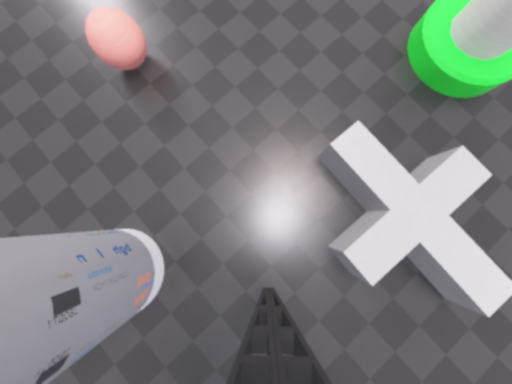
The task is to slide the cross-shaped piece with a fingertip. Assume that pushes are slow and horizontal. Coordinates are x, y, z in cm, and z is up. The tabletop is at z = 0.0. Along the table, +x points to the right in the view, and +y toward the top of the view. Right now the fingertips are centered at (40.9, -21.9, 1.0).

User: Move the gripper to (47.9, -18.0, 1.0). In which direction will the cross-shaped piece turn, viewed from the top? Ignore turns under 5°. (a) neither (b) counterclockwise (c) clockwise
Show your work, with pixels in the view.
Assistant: The push goes from (268, 294) to (359, 240).
In the view, it goes mostly right.
The center of mass is at (403, 213).
The push's line passes through the center of mass.
Pushing right, through the center of mass, slides it with almost no turn.
Answer: a

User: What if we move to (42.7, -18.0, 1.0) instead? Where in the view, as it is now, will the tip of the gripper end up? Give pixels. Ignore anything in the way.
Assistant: (291, 240)

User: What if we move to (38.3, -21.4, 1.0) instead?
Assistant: (233, 287)
